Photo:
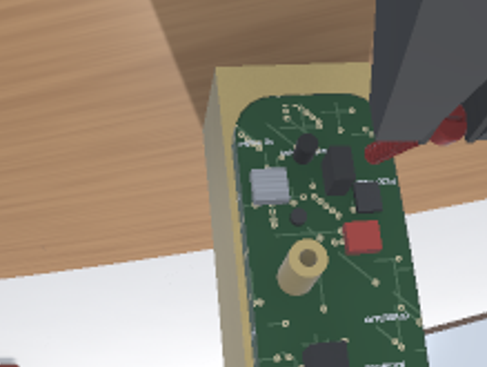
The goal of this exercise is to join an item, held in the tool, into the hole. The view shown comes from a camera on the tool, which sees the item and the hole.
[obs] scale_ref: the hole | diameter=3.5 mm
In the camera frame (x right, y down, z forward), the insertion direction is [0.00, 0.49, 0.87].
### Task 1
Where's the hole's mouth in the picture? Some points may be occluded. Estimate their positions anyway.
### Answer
(308, 258)
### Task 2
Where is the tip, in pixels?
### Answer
(372, 154)
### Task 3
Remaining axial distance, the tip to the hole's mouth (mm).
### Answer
45.3 mm
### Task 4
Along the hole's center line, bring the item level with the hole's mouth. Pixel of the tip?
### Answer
(308, 257)
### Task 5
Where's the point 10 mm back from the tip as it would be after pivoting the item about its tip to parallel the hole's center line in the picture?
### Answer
(392, 121)
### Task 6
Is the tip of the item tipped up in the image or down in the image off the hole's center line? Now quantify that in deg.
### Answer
11 deg up
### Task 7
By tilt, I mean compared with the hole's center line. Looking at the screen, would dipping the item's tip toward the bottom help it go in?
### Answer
Yes
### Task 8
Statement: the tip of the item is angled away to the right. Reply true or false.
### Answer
false
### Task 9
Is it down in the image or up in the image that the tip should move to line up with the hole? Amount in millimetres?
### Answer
0.0 mm
